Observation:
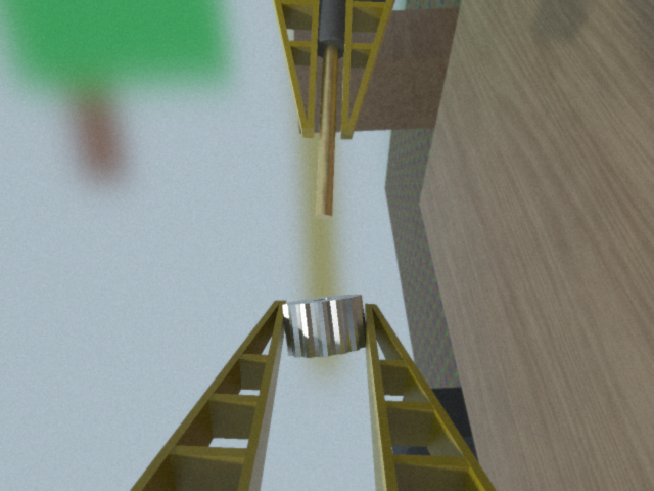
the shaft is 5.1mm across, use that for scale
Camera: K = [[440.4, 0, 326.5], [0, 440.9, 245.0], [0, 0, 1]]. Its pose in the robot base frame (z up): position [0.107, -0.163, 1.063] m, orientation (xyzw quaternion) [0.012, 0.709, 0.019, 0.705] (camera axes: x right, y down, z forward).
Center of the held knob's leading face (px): (321, 299)
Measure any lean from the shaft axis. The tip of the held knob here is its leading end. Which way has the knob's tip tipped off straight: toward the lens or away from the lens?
Toward the lens, by 7.5°.
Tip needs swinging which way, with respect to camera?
Away from the camera.
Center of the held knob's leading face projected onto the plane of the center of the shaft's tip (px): (325, 220)
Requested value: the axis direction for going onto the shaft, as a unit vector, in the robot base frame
[0.20, -0.98, -0.09]
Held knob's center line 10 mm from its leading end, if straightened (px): (320, 333)
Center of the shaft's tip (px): (323, 216)
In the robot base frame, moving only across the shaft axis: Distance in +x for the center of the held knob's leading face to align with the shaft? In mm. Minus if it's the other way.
-4
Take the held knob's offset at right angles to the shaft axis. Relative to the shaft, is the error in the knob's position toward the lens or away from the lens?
Away from the lens
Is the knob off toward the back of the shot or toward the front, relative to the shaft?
Toward the back
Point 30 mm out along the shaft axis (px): (319, 318)
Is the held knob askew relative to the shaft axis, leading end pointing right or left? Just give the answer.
Left
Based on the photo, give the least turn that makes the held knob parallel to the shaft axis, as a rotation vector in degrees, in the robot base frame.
[9, 1, 8]
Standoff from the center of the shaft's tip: 24 mm
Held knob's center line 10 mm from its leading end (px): (325, 332)
